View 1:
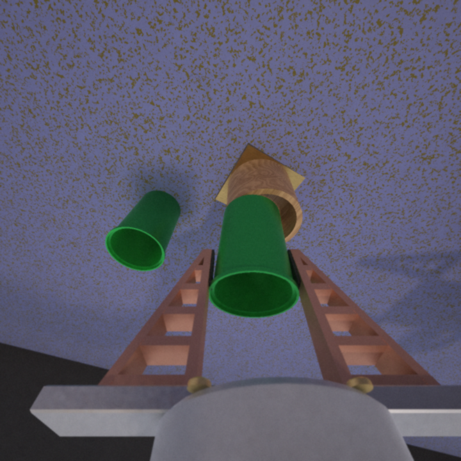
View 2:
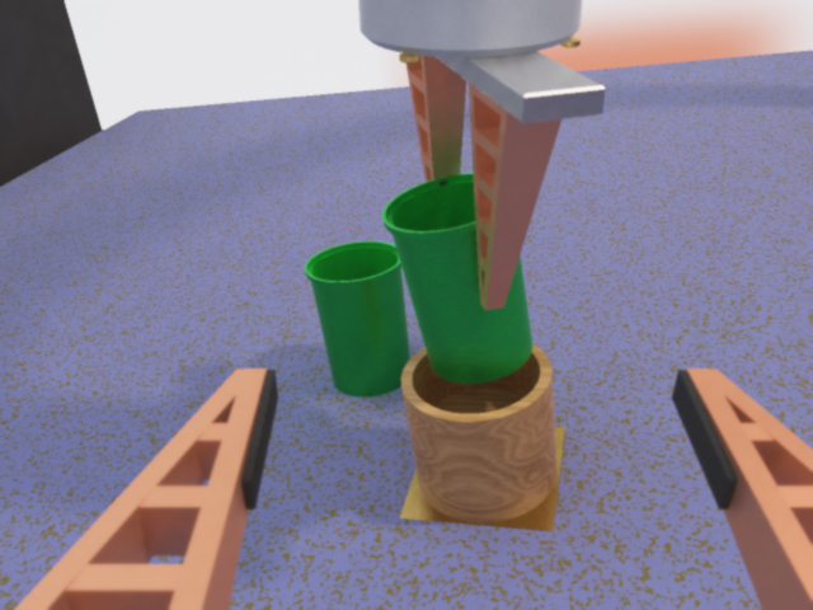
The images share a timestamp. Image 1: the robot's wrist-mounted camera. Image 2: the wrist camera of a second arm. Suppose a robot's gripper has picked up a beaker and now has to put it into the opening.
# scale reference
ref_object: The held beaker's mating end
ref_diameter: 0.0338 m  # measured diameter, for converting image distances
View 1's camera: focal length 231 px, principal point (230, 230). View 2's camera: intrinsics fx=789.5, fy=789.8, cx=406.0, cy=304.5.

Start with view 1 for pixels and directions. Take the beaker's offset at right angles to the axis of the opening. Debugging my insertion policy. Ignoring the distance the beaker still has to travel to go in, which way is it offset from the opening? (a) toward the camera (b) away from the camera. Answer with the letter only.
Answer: a

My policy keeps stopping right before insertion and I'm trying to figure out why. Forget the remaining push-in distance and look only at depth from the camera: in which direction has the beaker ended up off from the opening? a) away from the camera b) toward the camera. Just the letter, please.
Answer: b

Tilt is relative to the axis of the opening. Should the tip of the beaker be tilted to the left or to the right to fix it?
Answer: The tip should be tilted to the left.

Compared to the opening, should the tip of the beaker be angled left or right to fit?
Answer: Left.

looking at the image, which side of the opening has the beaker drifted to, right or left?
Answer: left

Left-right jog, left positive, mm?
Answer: -7.1 mm

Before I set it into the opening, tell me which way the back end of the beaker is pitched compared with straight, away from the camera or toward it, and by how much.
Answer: Away from the camera by 4.2°

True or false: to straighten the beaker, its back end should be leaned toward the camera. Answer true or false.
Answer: true

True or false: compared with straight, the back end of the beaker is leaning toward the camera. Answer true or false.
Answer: false
